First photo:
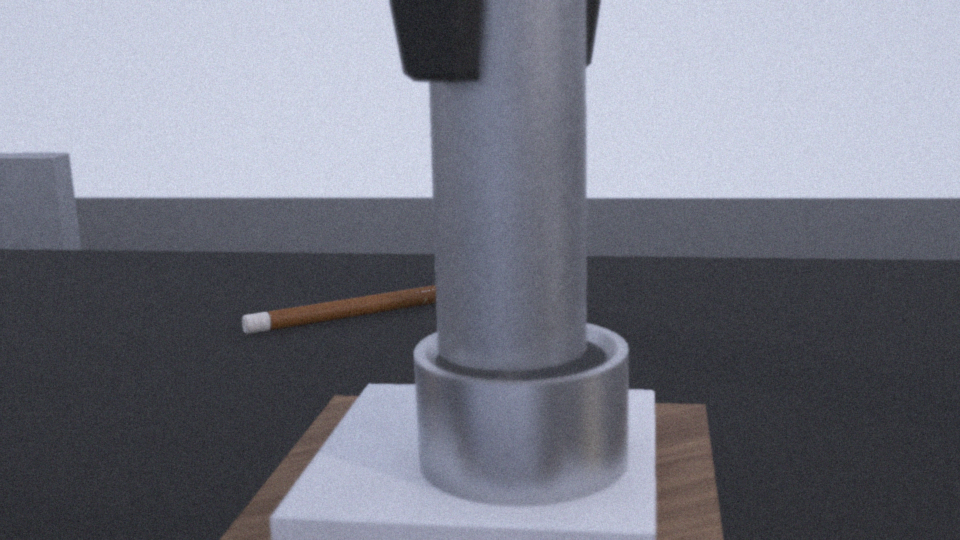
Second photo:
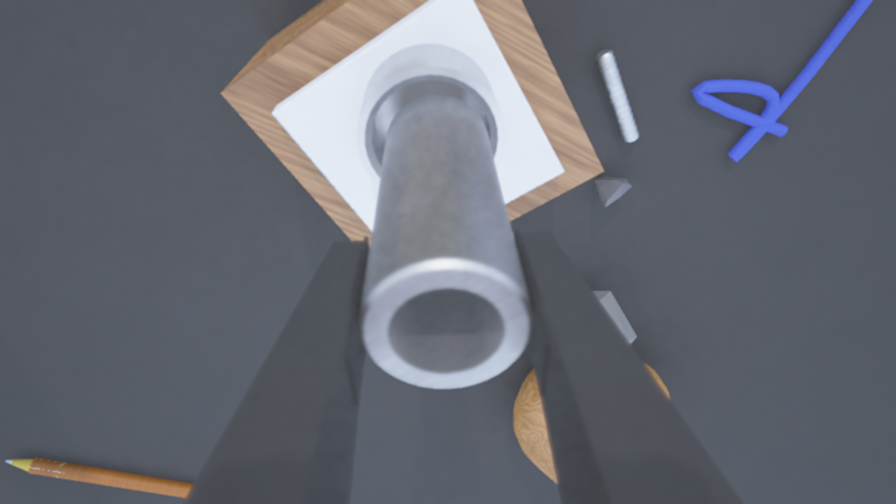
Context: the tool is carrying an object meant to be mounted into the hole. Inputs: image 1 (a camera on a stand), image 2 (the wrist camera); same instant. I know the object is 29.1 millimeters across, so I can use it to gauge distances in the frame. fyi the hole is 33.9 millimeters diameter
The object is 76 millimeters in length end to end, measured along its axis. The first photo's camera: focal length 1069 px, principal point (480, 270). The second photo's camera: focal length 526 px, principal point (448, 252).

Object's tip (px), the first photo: (512, 347)
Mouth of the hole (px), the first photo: (520, 347)
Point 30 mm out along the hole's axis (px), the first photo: (516, 197)
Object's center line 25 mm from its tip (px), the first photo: (509, 221)
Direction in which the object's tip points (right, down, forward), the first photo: [0.02, 0.97, 0.23]
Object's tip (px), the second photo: (437, 145)
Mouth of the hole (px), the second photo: (431, 142)
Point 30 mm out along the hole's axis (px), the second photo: (435, 193)
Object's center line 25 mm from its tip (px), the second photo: (439, 187)
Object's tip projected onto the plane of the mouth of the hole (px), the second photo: (437, 145)
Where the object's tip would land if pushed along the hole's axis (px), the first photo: (512, 349)

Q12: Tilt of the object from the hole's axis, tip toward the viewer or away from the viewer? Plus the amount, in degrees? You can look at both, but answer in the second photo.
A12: Toward, 0.1°

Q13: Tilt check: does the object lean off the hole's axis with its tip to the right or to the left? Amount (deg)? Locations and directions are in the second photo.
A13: Right, 1.1°

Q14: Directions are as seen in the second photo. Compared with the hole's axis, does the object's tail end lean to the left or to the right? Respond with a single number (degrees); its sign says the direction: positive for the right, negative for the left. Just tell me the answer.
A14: -1.1

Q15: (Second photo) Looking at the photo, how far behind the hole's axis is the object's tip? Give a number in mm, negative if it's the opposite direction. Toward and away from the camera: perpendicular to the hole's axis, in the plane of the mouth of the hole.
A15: 1.0

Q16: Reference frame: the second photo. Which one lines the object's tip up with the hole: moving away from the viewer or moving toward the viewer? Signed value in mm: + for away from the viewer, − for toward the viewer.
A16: -1.0

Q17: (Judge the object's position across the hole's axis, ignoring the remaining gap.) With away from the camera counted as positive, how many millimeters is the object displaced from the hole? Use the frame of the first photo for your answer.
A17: -0.6 mm

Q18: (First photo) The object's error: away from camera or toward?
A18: Toward the camera.
